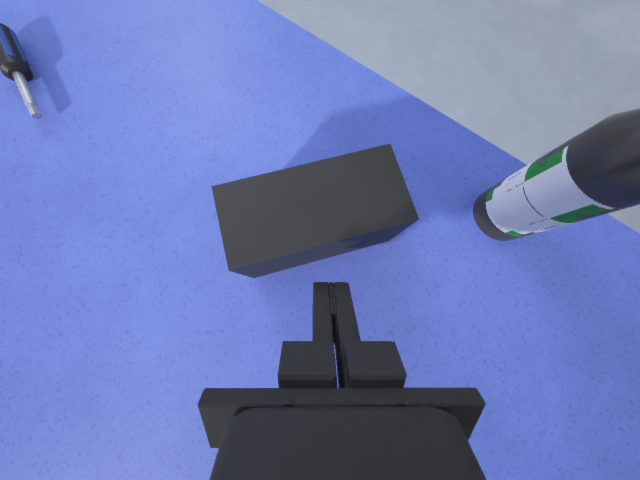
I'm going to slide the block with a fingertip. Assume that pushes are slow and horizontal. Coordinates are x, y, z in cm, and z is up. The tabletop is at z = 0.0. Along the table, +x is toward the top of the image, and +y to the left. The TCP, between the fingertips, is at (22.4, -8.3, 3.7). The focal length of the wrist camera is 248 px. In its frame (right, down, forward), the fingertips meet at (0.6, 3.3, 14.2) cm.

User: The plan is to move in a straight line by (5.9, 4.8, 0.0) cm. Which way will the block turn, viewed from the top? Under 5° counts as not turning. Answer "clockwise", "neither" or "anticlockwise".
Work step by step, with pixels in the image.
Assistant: The push goes from (330, 296) to (252, 199).
In the image, it goes mostly up.
The center of mass is at (314, 218). Projected to the push's height, it's at (314, 213).
The push's line passes left of the center of mass.
Pushing up, left of the center of mass, turns it clockwise.
Answer: clockwise

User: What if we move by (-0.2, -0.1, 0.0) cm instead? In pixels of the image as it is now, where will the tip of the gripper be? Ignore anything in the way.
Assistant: (332, 299)

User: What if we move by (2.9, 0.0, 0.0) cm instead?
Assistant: (329, 247)

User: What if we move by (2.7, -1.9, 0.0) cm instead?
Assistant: (361, 250)
